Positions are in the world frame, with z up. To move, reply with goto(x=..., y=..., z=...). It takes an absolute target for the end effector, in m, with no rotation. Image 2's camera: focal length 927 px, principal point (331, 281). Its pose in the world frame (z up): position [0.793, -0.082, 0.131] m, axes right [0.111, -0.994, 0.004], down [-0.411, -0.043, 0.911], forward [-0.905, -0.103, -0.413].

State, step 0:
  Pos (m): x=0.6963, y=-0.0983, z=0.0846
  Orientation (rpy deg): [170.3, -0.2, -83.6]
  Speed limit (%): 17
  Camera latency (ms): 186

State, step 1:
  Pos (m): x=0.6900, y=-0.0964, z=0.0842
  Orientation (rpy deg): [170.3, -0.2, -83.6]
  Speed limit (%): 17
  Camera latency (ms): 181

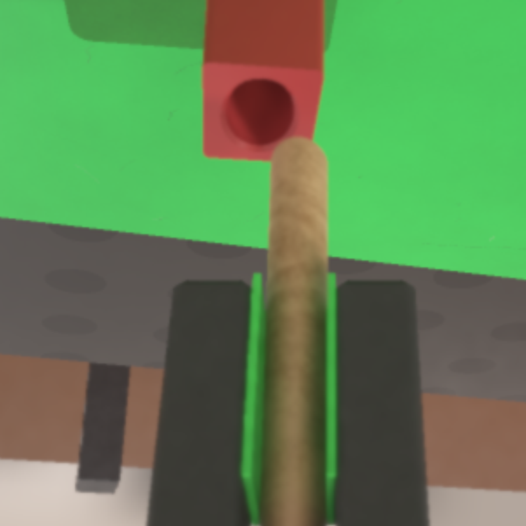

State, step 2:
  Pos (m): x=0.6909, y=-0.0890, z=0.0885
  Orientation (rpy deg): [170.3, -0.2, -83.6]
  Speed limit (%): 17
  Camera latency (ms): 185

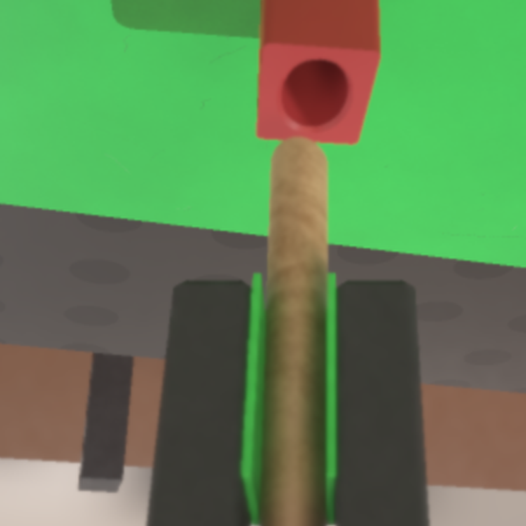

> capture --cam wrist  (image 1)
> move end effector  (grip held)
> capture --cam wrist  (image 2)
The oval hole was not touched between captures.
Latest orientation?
[170.3, -0.2, -83.6]

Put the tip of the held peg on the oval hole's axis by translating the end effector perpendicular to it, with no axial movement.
goto(x=0.6909, y=-0.0910, z=0.0885)
